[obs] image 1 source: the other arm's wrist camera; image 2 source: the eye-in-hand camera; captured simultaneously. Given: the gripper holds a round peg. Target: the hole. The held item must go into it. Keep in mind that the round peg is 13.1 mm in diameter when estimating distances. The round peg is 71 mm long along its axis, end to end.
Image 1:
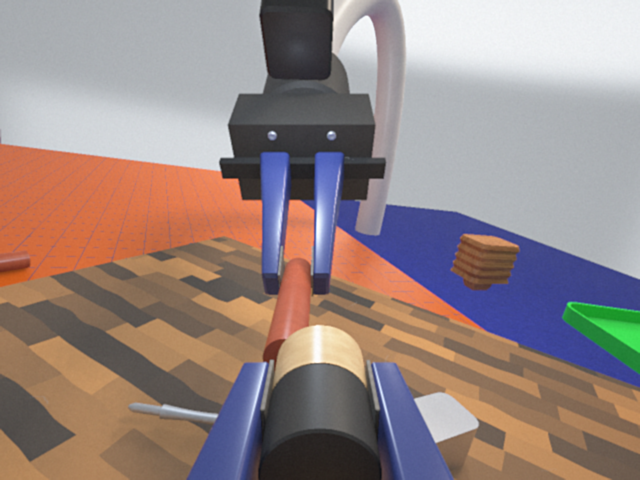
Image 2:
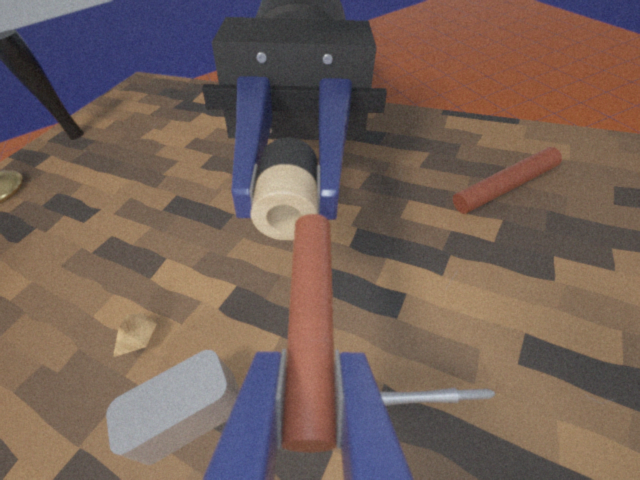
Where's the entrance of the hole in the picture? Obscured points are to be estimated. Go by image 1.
[320, 361]

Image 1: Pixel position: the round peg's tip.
[284, 358]

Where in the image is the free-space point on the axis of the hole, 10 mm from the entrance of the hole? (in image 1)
[320, 341]

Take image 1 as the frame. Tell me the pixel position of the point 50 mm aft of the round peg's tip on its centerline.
[295, 288]

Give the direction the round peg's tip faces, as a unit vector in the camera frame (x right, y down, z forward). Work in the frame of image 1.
[0.00, 0.28, -0.96]

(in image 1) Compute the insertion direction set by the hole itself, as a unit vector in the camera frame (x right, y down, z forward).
[0.00, 0.33, -0.95]

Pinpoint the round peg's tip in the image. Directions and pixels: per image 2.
[312, 226]

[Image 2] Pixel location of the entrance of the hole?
[284, 218]

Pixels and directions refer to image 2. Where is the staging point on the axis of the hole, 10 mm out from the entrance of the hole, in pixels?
[282, 237]

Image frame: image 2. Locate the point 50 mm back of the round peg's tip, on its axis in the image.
[310, 359]

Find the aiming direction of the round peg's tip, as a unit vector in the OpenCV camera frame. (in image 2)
[0.00, -0.76, 0.65]

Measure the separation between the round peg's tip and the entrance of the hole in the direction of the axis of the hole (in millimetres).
3 mm

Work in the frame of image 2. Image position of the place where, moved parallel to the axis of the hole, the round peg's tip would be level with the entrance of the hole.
[312, 220]

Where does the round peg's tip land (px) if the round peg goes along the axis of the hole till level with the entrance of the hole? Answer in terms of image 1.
[283, 364]

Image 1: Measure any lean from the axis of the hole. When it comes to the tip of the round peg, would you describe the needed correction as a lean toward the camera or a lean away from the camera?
Away

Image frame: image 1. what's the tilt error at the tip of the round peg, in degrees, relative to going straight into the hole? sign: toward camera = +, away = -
+3°

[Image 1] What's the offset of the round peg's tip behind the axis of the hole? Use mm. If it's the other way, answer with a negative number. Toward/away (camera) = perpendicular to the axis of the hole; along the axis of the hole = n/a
+2

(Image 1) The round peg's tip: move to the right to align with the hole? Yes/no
Yes

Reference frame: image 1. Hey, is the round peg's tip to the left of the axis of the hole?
Yes

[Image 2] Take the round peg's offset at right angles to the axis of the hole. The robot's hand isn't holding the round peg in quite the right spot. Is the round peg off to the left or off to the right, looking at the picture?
It's off to the right.

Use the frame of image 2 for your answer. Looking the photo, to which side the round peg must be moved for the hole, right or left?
Left

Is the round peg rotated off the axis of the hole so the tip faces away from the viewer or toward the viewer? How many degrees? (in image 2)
Toward, 3°

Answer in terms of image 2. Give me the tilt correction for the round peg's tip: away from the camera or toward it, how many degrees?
Away from the camera, 3°
